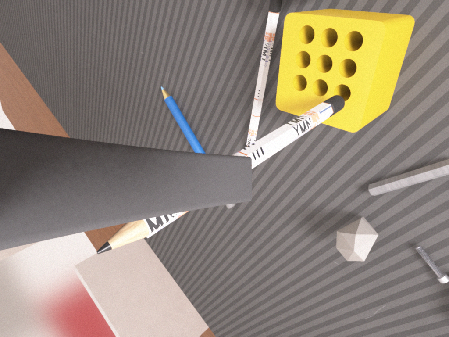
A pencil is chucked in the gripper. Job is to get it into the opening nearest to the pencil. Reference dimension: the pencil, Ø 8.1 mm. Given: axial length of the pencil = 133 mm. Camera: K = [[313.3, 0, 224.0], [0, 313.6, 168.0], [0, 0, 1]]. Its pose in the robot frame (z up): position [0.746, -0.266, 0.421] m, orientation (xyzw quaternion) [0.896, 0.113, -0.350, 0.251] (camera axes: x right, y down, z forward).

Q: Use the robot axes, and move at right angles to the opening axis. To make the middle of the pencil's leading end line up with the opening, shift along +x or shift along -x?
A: -x
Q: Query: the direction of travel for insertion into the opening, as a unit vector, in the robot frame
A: [0.00, 0.00, -1.00]
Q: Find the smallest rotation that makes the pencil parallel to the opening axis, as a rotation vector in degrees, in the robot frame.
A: [-2, -1, 0]
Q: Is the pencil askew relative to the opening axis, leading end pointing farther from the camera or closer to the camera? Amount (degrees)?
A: 1 degree closer
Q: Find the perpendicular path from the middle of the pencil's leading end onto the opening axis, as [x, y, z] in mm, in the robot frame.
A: [-1.5, 3.0, 0.0]
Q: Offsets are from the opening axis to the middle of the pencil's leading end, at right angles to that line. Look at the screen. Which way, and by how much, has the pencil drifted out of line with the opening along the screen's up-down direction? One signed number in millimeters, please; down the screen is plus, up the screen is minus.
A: +3.3 mm
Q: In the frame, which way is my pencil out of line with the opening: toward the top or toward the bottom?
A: bottom
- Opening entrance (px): (342, 93)
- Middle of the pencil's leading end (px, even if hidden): (337, 102)
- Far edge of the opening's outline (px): (334, 97)
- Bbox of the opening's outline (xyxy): [333, 84, 350, 101]
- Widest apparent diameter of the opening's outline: 18 px
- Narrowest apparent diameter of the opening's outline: 17 px
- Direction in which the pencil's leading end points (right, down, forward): [0.67, -0.41, 0.62]
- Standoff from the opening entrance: 6.4 mm
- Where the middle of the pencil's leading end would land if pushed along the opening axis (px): (343, 99)
